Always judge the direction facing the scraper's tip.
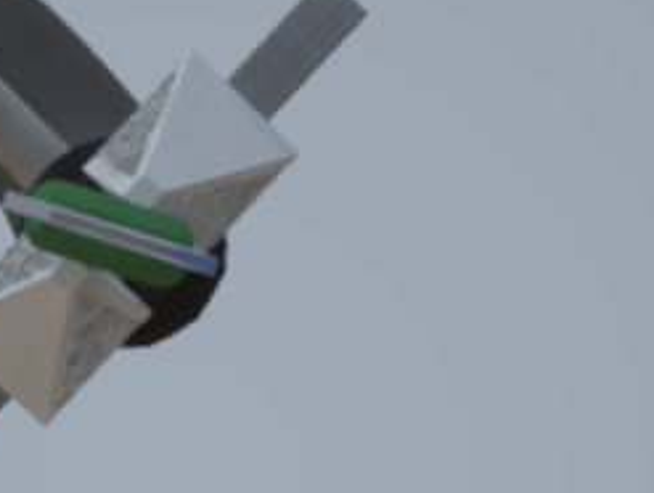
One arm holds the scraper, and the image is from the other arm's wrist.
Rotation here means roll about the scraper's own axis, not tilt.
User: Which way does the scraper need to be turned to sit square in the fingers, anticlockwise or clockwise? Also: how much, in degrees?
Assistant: clockwise, 26°
